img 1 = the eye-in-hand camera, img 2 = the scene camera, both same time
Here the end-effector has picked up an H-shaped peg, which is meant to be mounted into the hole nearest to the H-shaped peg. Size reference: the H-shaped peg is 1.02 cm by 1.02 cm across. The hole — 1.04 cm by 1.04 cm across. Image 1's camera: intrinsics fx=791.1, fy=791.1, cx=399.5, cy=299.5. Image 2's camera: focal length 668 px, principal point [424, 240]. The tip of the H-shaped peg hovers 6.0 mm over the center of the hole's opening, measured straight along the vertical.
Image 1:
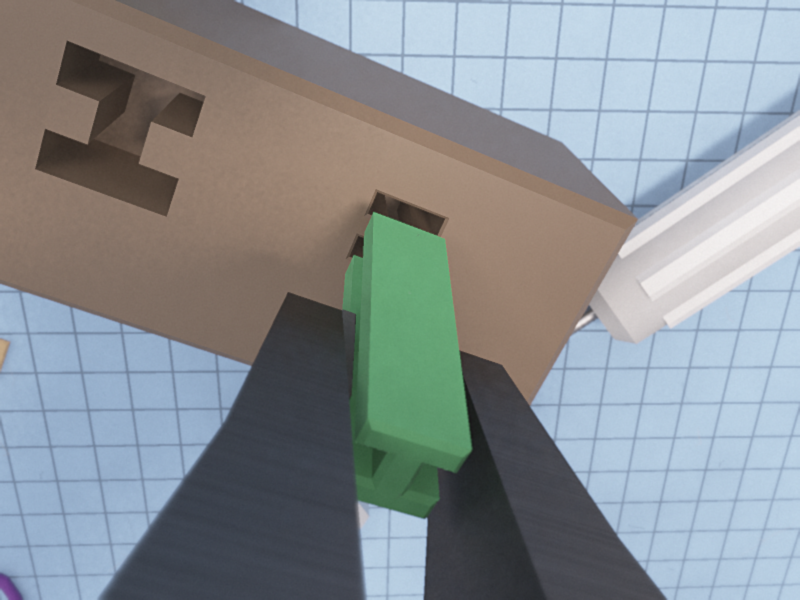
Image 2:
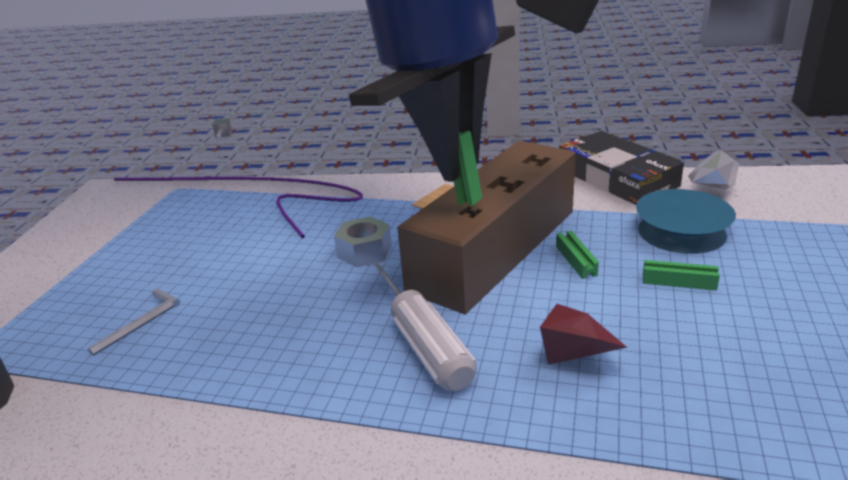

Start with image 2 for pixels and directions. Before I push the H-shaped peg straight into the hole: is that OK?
Not yet. Tilt the H-shaped peg's rear end 8° right and 4° toward the camera, pivoting on its tip. Shift the H-shaped peg 0.7 mm toward the camera. Then guide it straight in.
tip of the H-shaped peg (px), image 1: [394, 254]
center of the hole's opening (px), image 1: [397, 238]
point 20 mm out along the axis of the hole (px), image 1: [407, 299]
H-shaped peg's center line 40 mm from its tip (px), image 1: [398, 472]
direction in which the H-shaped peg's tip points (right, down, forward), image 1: [-0.01, -0.56, 0.83]
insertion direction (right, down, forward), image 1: [-0.06, -0.43, 0.90]
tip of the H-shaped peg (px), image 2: [470, 201]
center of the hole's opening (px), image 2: [470, 211]
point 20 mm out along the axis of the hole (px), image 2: [468, 180]
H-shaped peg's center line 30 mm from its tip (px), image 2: [460, 152]
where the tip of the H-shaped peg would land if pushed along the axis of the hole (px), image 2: [470, 211]
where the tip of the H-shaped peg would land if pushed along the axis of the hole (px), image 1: [392, 238]
